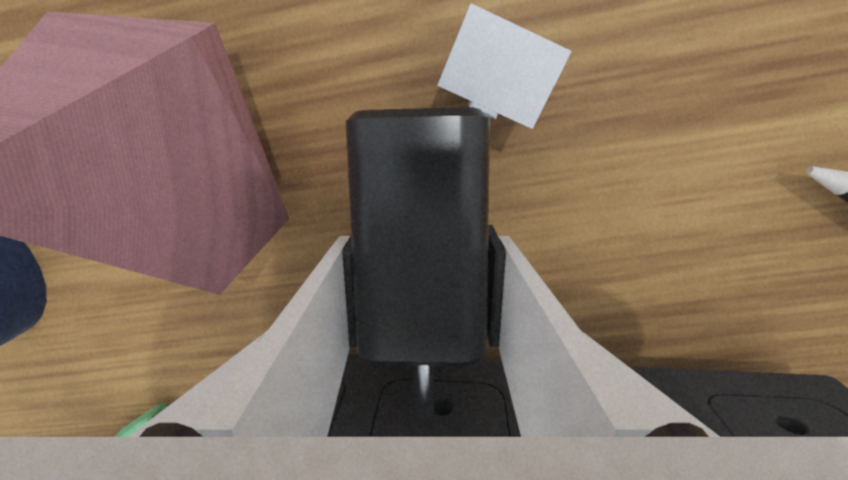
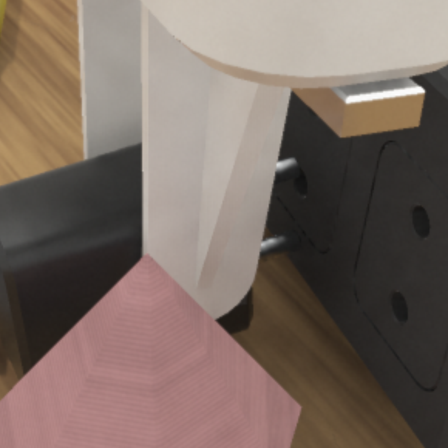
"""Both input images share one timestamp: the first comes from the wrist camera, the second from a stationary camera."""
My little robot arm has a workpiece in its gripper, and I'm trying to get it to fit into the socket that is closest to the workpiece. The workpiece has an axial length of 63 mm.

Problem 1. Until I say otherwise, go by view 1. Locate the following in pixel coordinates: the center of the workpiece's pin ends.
(427, 392)
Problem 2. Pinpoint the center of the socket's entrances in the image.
(439, 437)
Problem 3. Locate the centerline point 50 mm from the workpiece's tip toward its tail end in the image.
(423, 180)
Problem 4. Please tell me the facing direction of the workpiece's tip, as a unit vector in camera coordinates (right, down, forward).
[0.02, 0.98, 0.20]
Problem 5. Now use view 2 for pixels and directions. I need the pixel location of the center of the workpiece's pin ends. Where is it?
(297, 203)
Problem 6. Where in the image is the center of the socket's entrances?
(307, 144)
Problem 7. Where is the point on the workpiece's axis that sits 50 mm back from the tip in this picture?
(62, 280)
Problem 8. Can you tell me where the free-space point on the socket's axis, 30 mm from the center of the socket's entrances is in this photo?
(165, 164)
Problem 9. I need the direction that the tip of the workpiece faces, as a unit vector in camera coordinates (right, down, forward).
[0.93, -0.28, 0.22]
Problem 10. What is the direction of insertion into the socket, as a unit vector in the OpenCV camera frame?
[0.95, -0.13, 0.29]
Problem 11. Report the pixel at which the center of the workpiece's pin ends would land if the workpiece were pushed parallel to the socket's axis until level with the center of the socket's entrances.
(306, 201)
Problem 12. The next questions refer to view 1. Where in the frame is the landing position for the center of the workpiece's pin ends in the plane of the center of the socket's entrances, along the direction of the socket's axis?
(427, 399)
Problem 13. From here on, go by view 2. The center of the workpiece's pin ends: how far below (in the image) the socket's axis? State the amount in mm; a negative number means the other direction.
11.3
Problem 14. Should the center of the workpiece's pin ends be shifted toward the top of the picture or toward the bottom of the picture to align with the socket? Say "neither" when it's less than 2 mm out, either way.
Up
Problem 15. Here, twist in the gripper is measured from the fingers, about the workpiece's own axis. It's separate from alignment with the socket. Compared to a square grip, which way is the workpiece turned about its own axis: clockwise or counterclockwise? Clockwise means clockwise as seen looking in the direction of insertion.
Clockwise
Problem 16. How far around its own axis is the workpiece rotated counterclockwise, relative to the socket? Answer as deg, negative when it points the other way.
0
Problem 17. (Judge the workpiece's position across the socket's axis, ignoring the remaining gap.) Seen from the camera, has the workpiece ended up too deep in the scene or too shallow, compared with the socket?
Too deep
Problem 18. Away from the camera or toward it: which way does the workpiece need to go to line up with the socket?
toward
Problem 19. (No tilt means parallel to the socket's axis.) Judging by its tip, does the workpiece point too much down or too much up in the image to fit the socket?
up
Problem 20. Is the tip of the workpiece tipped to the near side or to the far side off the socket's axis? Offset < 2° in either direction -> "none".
Near side
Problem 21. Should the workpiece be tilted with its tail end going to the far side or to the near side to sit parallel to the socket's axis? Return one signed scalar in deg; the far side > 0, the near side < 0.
-5
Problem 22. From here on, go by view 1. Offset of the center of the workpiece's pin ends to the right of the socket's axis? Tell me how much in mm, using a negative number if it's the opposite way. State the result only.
-2.9
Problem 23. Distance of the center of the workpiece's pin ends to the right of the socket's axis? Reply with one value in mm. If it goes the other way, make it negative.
-2.9
